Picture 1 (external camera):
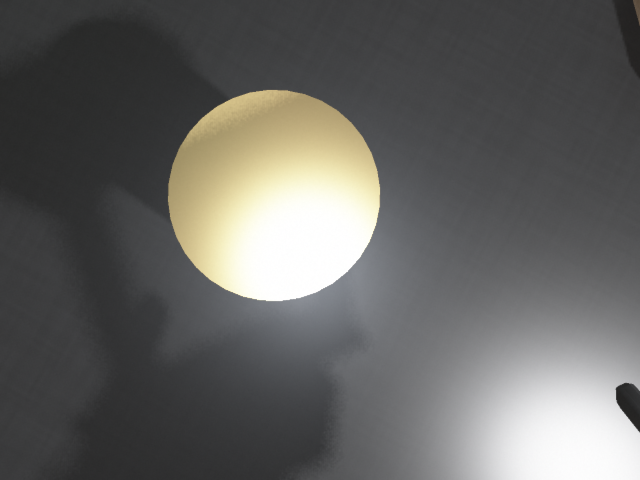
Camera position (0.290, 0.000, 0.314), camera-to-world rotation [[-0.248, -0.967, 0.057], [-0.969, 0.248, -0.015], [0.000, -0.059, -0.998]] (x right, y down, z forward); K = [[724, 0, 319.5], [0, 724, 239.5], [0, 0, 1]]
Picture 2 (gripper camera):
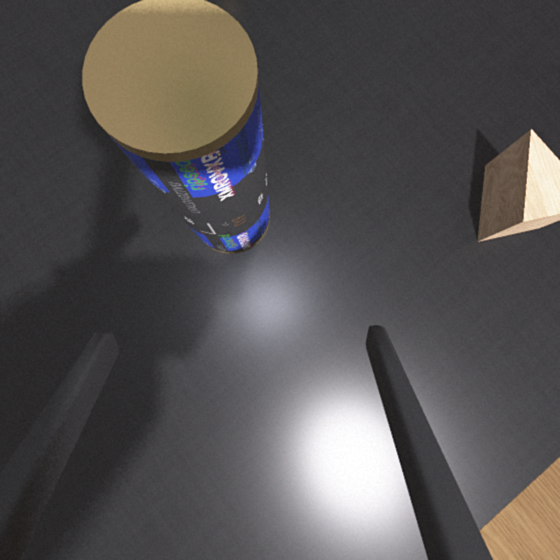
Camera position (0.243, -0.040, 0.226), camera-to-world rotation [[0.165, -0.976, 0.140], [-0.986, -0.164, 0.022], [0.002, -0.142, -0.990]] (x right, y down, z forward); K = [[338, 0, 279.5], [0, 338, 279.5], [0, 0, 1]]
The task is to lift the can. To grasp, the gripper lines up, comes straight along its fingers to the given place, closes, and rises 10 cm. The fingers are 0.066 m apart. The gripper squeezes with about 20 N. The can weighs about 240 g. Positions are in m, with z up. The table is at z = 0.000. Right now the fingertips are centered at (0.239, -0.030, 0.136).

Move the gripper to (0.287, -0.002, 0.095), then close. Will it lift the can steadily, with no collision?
No
